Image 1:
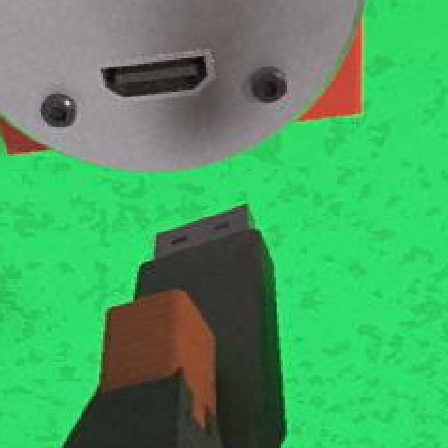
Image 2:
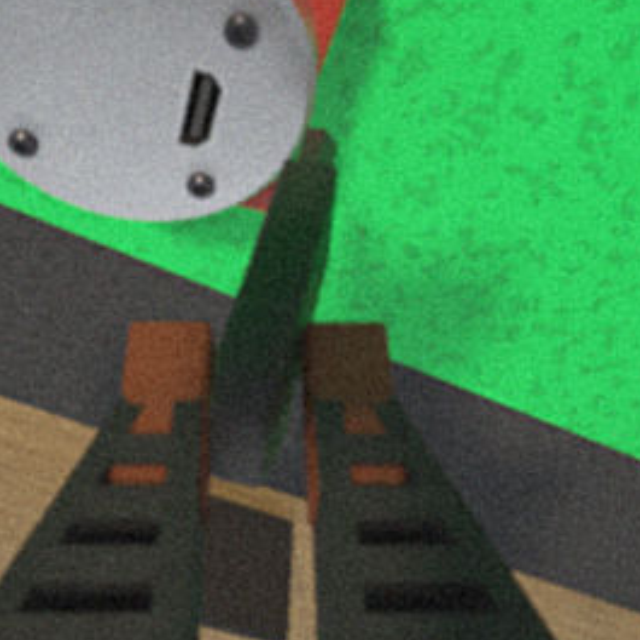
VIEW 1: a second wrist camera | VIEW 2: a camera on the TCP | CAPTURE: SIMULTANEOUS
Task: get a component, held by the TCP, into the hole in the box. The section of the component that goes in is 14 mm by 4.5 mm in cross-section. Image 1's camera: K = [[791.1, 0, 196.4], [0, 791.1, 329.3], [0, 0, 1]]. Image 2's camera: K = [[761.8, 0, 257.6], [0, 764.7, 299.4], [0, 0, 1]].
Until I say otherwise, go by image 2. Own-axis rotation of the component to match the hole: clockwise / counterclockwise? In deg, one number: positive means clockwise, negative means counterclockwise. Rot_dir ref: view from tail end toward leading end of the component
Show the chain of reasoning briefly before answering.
Across its leading end, its midline runs from [304, 166] to [336, 171]
Matched to the hole, that would run from [305, 163] to [335, 174]
So it's rolled about 14° counterclockwise
So: +14
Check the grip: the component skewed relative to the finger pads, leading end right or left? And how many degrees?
right, 14°
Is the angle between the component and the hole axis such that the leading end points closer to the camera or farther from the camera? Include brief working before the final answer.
If it were straight, the component would be seen about 41° from end-on
It's seen about 39° from end-on
Its tail end leans 41 - 39 = 2° closer to the camera, so its leading end points farther from the camera
So: farther
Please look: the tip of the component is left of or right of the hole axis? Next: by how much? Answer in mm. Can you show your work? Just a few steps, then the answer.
Leading end at [320, 169], hole at [200, 111]
Gap along the axis ≈ 12.0 mm
Pushed straight in, it lands at [322, 116]
Its miss has a component of 121.2 px right
Scale that way ≈ 6.59 px/mm
Offset = 121.2 / 6.59 = 18.4 mm
So: right, 18.4 mm
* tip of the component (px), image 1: [207, 230]
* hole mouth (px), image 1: [155, 78]
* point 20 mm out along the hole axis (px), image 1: [148, 165]
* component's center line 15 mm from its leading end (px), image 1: [204, 290]
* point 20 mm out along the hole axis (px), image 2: [182, 203]
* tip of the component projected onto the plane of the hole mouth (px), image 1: [207, 179]
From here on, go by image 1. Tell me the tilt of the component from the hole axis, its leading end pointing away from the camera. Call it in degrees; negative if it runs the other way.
+10
